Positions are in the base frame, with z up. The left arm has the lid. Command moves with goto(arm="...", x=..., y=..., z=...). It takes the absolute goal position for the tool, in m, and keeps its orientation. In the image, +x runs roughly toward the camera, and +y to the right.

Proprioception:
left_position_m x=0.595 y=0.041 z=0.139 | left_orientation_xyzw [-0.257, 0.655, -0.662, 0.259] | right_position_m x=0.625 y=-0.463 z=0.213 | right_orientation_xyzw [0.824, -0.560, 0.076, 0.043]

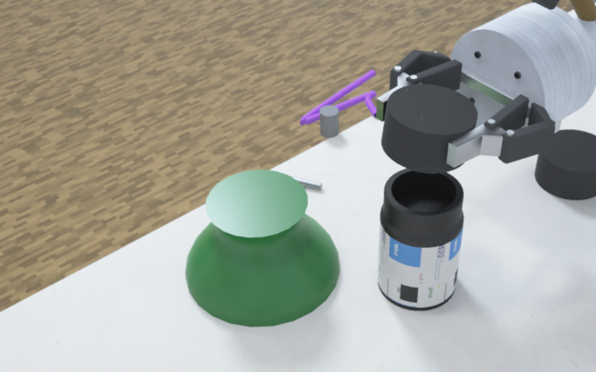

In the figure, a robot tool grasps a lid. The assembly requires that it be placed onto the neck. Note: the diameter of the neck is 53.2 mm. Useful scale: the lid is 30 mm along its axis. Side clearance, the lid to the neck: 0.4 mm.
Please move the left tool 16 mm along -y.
goto(arm="left", x=0.595, y=0.025, z=0.139)
